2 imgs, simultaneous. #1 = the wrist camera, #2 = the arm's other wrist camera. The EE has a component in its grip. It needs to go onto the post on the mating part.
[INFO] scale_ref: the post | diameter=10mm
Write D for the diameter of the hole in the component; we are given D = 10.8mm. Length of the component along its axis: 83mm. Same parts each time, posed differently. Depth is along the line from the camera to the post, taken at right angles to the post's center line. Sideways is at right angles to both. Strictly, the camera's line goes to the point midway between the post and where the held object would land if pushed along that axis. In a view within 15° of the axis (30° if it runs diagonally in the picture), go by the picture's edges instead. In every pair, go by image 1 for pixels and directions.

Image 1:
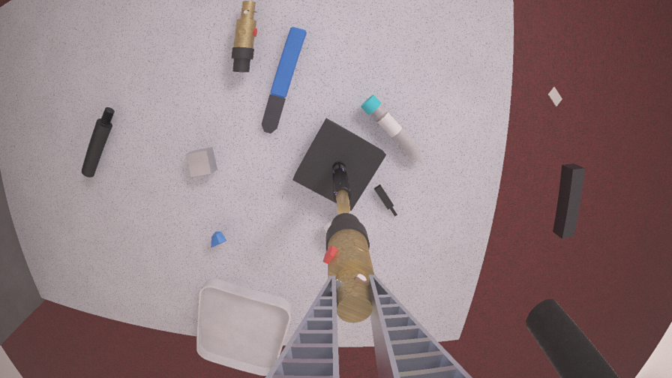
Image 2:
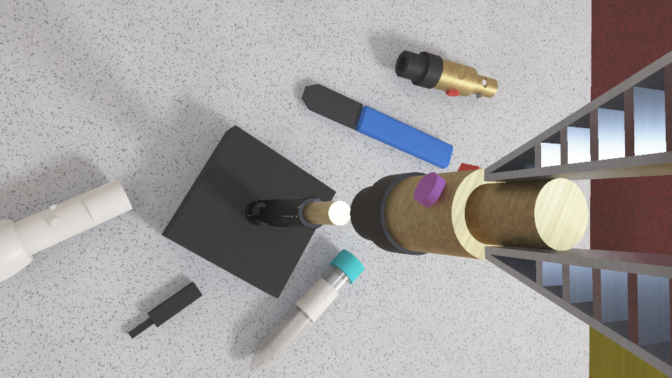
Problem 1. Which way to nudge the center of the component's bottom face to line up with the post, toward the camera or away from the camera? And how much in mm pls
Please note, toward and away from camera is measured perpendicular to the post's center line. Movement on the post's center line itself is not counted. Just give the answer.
0.0 mm
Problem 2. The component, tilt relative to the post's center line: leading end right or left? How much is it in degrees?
0°
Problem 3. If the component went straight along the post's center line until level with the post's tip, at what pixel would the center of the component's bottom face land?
(343, 209)

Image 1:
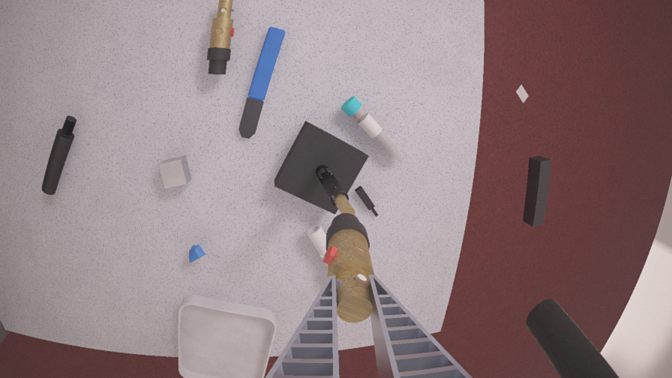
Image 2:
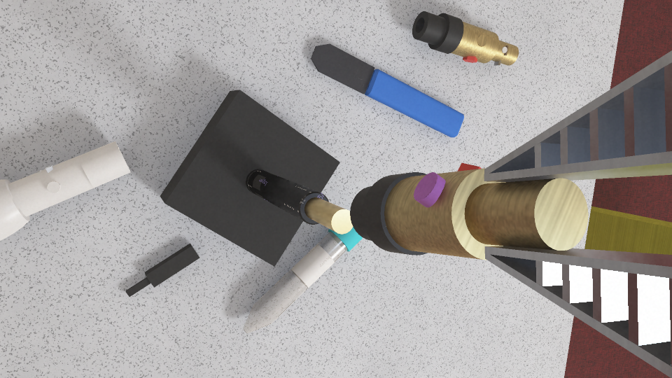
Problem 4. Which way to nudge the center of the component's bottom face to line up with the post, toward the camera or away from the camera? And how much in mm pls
away, 4.4 mm
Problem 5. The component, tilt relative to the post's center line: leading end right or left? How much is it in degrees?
right, 9°
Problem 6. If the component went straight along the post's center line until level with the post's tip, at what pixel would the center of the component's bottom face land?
(338, 213)

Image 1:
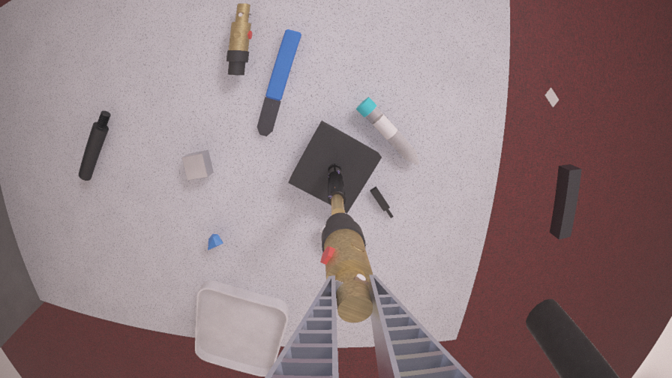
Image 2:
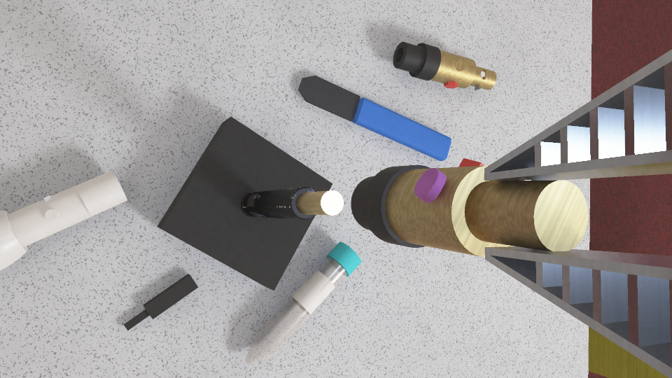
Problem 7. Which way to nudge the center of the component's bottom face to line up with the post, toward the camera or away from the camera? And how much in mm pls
away, 4.0 mm
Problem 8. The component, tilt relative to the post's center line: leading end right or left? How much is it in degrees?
left, 2°
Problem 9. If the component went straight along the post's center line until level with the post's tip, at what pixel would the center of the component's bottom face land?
(338, 209)

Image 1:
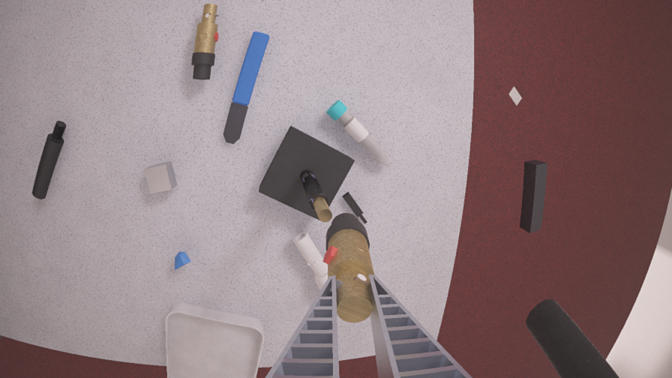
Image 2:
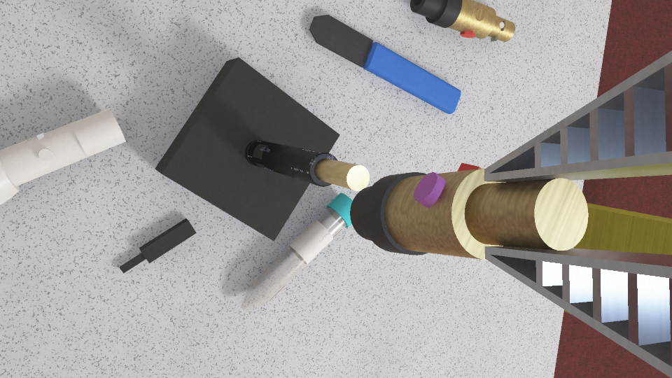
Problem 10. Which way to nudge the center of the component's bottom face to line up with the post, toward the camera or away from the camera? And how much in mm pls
toward, 6.1 mm
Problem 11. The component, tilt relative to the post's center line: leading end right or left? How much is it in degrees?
right, 10°
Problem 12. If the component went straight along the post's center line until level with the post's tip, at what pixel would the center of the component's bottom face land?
(340, 217)

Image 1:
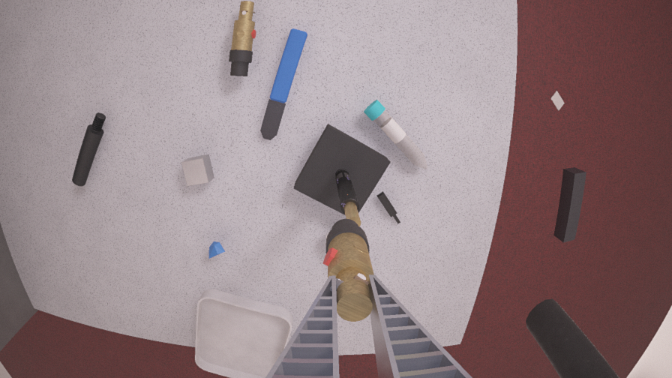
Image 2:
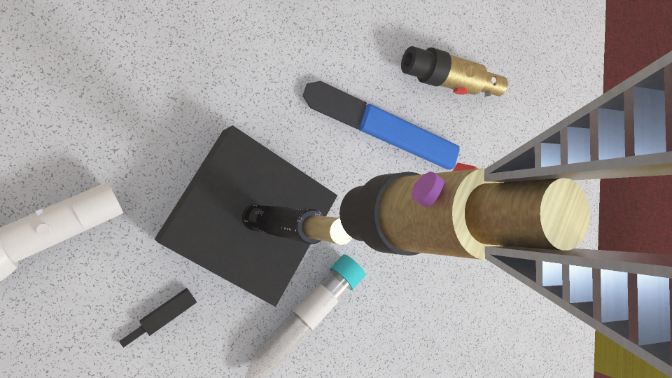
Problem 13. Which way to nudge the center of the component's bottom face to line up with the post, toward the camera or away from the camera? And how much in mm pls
away, 2.3 mm
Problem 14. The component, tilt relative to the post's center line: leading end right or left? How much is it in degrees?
right, 1°
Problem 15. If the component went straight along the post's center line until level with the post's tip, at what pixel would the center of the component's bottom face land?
(343, 222)

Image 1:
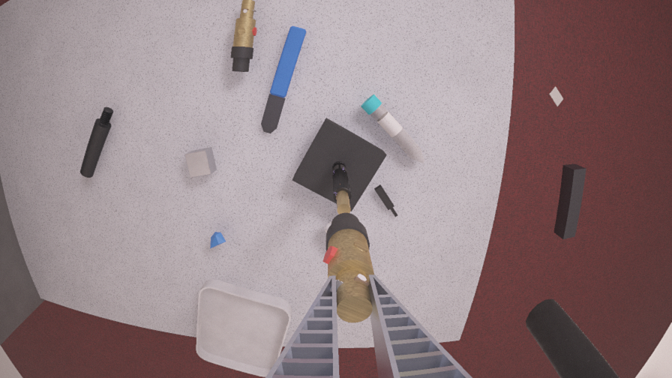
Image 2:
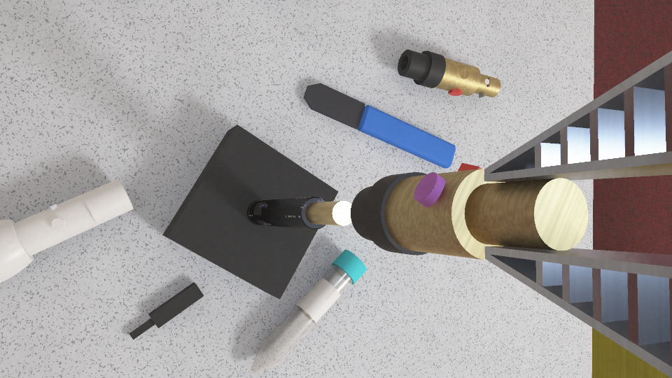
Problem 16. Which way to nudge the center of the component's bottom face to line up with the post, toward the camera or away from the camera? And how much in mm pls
toward, 0.3 mm
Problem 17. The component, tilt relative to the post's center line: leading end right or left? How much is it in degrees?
0°
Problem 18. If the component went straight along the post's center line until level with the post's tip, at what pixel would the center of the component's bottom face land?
(343, 210)
